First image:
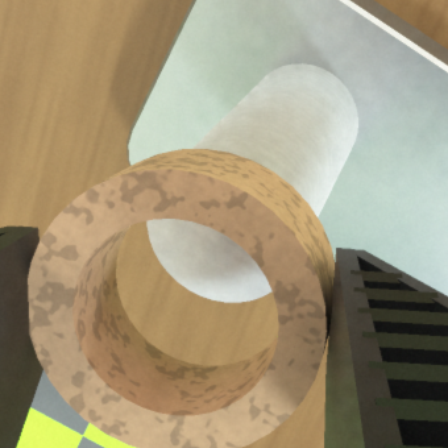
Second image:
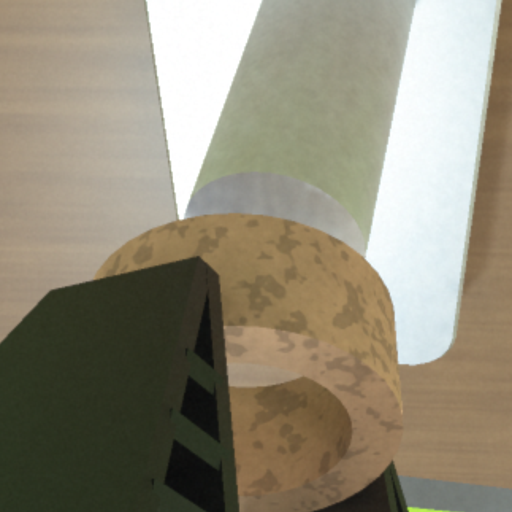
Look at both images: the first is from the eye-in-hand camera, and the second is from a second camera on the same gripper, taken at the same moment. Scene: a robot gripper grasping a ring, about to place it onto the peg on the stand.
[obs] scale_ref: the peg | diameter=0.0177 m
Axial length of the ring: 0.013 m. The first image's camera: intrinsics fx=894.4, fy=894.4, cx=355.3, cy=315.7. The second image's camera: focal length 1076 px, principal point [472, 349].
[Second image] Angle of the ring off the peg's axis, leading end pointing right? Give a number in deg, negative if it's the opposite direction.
-10
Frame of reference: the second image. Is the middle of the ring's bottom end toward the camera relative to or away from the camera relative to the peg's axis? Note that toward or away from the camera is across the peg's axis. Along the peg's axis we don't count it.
Away
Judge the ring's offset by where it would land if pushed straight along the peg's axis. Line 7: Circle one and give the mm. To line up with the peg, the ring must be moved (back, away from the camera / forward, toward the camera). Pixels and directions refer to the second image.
Forward, toward the camera, 2 mm
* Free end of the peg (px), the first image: [222, 232]
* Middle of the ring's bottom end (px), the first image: [205, 281]
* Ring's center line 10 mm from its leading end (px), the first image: [182, 311]
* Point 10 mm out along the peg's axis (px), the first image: [196, 269]
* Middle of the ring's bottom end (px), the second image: [244, 322]
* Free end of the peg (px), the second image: [274, 243]
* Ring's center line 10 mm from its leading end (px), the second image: [240, 410]
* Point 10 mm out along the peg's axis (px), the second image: [253, 320]
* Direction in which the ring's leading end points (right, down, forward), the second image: [-0.11, -0.76, 0.64]
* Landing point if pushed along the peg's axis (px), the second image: [264, 252]
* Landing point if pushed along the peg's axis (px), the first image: [229, 246]
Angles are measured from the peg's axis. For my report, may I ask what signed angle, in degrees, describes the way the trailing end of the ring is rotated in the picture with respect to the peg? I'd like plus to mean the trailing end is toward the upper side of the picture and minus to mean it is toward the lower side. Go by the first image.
+9°
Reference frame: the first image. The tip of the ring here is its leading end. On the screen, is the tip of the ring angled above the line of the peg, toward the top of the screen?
No
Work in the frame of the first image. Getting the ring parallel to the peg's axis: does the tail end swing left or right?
Left
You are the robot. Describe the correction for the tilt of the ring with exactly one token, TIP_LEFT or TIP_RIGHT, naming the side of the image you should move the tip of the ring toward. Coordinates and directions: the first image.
TIP_RIGHT
